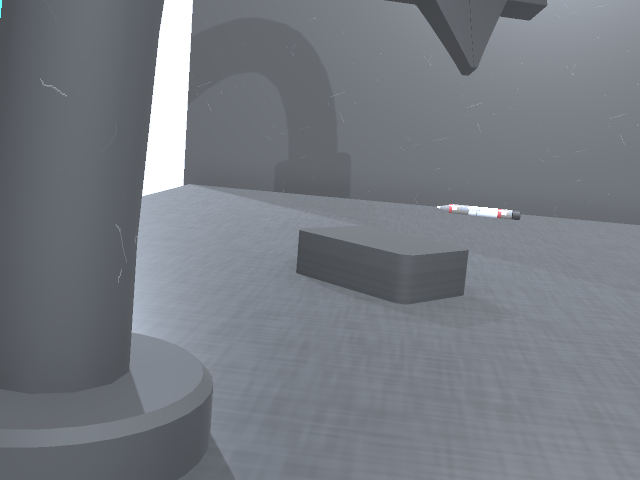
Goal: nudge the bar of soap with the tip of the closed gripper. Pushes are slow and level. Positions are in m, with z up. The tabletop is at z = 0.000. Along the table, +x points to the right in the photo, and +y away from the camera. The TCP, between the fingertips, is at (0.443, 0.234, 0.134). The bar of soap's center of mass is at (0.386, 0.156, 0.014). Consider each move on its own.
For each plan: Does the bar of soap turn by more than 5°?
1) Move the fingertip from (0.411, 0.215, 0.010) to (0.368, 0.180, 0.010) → Yes.
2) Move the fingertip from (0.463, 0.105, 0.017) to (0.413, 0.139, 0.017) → No.
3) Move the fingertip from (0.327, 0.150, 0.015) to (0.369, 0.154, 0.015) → Yes.
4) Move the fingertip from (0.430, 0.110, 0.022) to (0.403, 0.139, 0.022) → No.
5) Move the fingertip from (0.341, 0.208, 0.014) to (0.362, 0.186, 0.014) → No.
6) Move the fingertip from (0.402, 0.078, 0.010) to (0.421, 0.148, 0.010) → Yes.
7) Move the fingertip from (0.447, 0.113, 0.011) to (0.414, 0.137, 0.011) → No.
